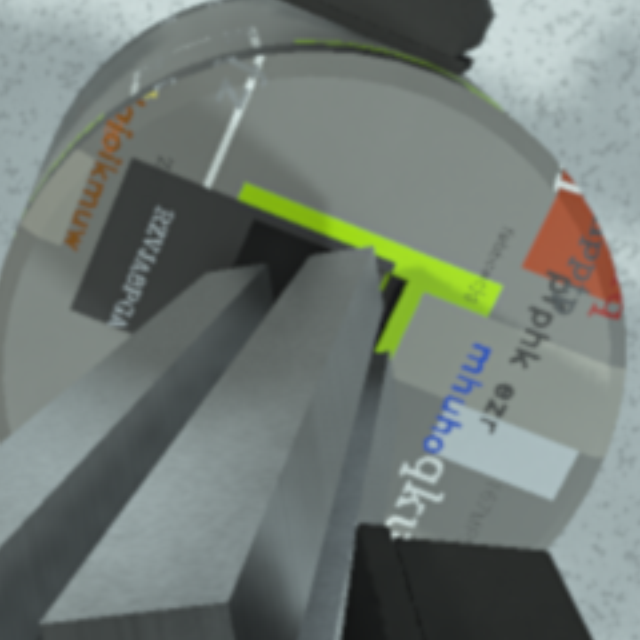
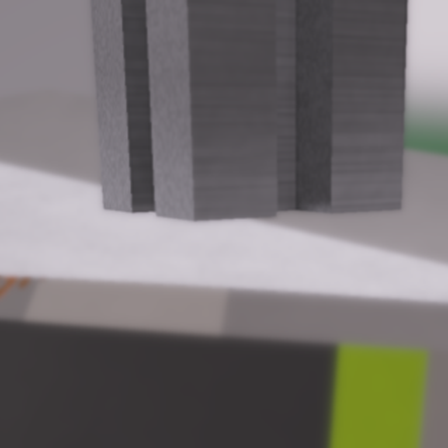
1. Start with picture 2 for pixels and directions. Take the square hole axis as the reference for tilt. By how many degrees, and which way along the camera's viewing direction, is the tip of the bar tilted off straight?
10° away from the camera
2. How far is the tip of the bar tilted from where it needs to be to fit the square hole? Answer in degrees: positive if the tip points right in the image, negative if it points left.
+5°
